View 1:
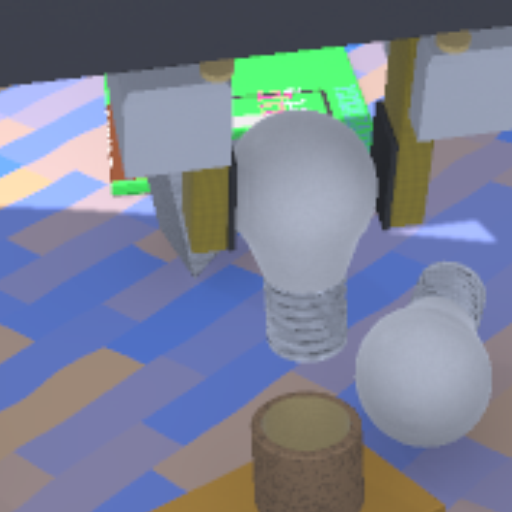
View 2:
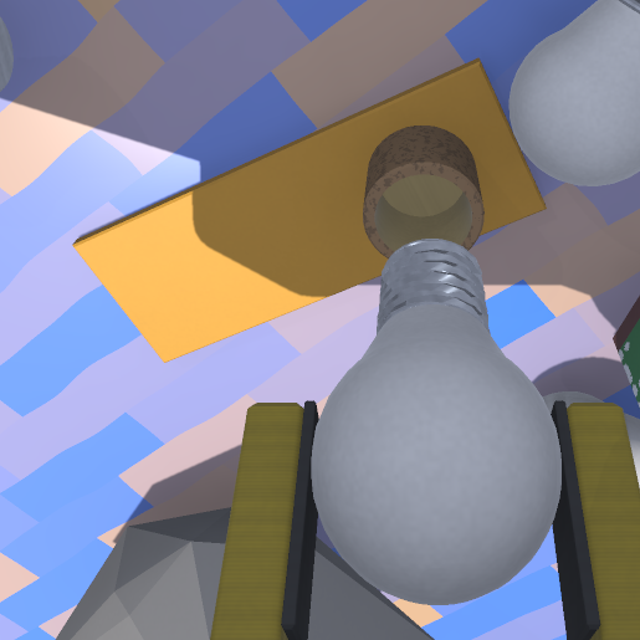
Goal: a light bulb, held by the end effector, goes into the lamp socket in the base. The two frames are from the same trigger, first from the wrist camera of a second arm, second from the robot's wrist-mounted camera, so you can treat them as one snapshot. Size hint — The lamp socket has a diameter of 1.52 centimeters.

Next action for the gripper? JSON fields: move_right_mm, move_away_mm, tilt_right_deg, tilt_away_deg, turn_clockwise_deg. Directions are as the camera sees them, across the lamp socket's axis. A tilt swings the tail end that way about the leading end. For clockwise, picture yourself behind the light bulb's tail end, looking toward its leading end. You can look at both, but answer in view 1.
{"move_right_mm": -0.8, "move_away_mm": -0.2, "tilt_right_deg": 0, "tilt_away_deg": 3, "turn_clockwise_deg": 0}
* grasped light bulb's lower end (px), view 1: [307, 339]
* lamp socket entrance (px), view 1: [306, 422]
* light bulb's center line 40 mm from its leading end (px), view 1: [298, 129]
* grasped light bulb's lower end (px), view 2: [431, 278]
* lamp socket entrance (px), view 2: [423, 218]
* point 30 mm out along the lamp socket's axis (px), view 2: [428, 343]
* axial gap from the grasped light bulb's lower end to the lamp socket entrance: 16.3 mm
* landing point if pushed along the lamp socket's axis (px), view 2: [428, 218]
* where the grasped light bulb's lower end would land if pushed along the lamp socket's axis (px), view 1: [310, 422]

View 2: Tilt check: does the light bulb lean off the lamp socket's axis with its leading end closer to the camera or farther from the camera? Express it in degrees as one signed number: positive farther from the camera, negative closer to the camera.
-3.2

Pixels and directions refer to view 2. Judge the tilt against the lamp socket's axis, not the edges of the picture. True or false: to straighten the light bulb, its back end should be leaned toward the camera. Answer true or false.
true
